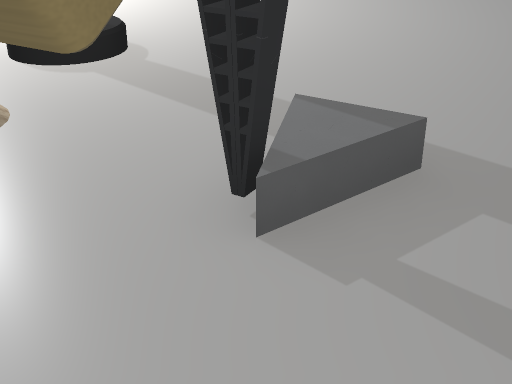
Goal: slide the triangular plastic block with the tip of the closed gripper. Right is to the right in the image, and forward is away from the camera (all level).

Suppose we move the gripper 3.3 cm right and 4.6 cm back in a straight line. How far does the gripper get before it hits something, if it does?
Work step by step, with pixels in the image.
Path of the gripper's tip: [245, 190] to [337, 248]
Height above the table: 0.6 cm to 0.6 cm
After 0.3 cm, a finger hits the triangular plastic block at [269, 147].
Answer: About 0.3 cm
